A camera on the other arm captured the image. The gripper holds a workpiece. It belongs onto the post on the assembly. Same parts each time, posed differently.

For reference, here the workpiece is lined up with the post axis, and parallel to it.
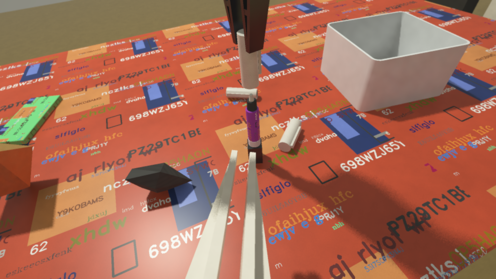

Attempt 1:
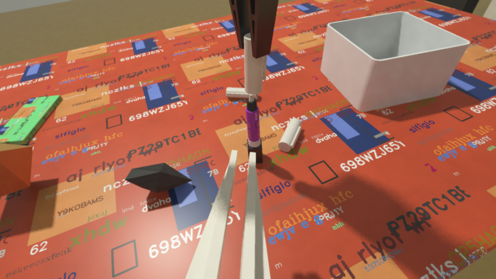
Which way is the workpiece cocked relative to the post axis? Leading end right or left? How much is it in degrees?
left, 4 degrees
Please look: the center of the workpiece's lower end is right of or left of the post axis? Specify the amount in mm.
right, 2 mm
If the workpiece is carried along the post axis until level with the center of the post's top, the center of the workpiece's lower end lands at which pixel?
(254, 98)

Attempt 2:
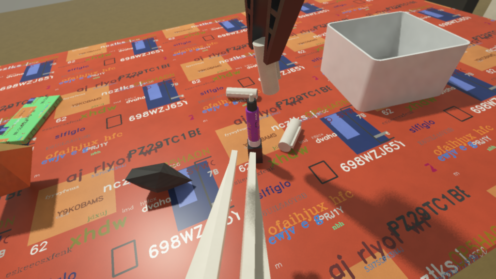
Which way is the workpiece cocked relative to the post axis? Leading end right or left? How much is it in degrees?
right, 8 degrees
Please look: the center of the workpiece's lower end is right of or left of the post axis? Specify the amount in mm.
right, 18 mm
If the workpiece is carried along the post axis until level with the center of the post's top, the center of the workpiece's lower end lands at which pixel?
(270, 93)

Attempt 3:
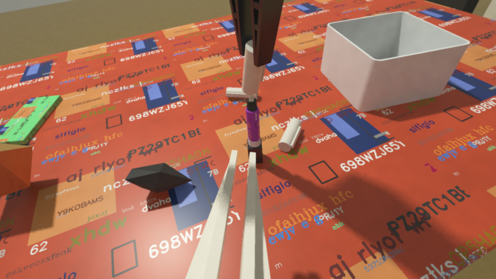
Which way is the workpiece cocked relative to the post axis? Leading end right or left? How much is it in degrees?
left, 8 degrees
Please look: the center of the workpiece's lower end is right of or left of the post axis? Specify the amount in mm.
left, 1 mm
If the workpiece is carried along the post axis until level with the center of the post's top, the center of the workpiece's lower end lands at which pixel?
(250, 93)

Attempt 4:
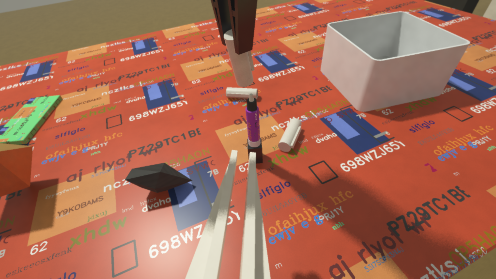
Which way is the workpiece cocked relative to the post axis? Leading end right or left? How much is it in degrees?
right, 7 degrees
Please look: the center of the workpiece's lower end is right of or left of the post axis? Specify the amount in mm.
left, 4 mm
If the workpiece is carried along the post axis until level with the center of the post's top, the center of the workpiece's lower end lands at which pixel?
(246, 92)

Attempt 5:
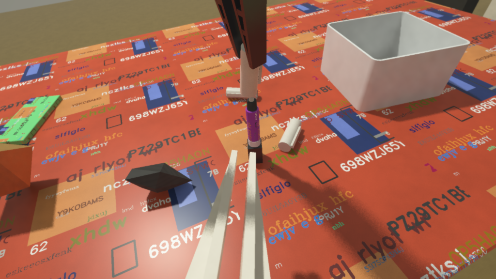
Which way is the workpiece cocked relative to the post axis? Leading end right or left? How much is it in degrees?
left, 6 degrees
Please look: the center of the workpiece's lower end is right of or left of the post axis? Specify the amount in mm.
left, 2 mm
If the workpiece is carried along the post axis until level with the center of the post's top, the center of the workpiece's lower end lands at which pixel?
(248, 95)

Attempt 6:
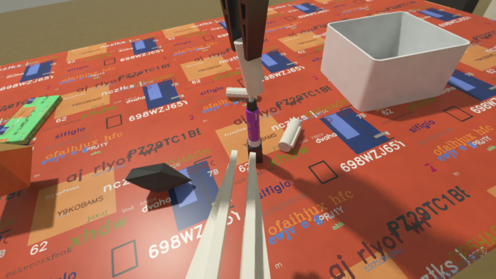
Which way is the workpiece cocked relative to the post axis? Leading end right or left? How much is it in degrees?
right, 9 degrees
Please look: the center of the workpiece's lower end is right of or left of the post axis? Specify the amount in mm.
right, 4 mm
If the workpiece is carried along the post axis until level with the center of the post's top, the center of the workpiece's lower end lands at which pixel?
(255, 96)

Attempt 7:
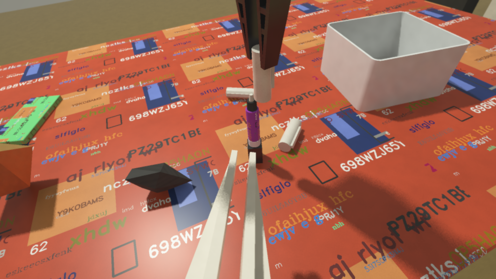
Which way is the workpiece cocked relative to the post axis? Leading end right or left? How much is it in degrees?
0 degrees
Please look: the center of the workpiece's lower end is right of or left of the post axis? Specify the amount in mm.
right, 10 mm
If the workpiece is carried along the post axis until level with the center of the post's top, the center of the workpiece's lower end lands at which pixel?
(262, 98)
